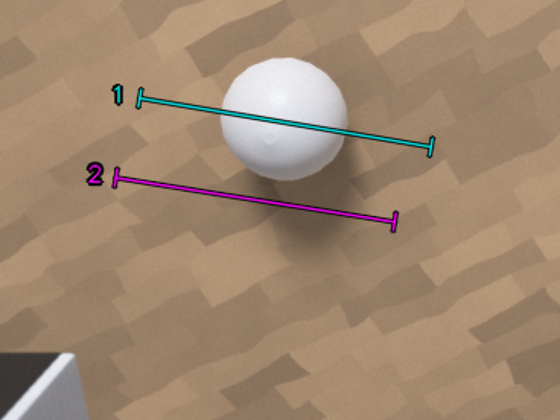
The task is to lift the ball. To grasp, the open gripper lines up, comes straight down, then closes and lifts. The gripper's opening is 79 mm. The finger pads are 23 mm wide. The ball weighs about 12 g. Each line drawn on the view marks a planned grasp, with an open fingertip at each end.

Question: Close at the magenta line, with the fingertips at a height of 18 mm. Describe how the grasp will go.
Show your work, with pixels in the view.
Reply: Open fingertips: (115, 177) and (394, 221)
Way in: clear.
The fingers overlap it by 9 mm from their tips.
They only catch its edge, so the first finger pushes it aside.
Answer: A finger catches its edge, and pushes it aside.
